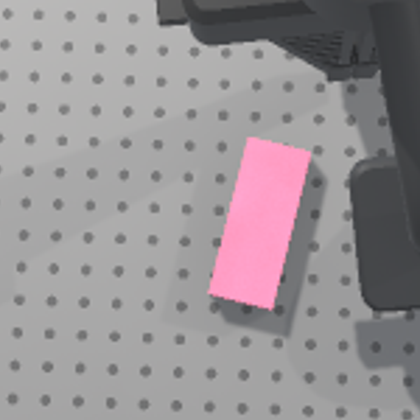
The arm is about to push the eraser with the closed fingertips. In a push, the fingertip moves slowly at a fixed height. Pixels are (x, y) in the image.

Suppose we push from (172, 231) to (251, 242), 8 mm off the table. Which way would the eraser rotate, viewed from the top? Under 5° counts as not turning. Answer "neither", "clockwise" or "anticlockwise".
anticlockwise
